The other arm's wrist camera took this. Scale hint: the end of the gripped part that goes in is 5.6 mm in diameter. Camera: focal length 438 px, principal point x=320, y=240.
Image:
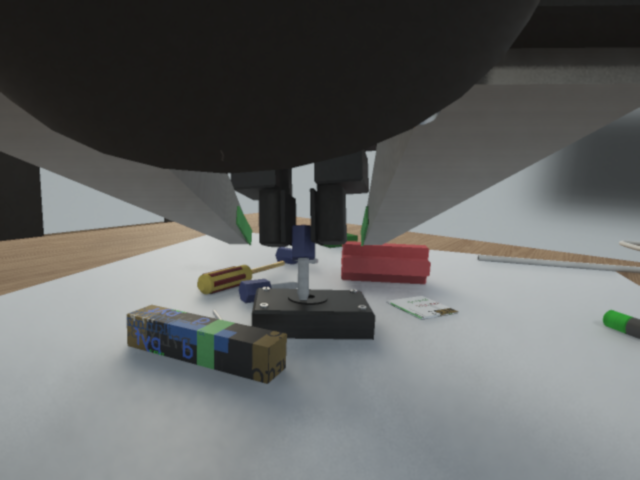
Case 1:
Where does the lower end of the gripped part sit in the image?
x=303, y=300
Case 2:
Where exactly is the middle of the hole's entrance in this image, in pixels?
x=307, y=296
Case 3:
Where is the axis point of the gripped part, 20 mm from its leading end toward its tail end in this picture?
x=303, y=259
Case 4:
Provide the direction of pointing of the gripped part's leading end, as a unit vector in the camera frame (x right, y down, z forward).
[0.00, 0.98, -0.20]
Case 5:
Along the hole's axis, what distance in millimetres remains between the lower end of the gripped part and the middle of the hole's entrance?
0.8 mm
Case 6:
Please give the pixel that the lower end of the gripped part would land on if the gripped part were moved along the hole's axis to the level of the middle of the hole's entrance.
x=303, y=301
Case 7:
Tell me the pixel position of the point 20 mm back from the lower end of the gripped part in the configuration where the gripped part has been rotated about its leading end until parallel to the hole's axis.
x=305, y=260
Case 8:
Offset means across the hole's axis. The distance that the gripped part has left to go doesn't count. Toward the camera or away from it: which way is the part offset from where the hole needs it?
Toward
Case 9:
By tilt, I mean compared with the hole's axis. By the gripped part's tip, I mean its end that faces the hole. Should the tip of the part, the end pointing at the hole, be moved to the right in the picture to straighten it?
No
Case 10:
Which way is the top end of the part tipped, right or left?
It's tipped left.
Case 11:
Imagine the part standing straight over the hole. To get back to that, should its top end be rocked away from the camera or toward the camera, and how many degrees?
Toward the camera, 21.7 degrees.
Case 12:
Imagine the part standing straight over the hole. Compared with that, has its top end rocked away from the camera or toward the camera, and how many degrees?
Away from the camera, 21.7 degrees.
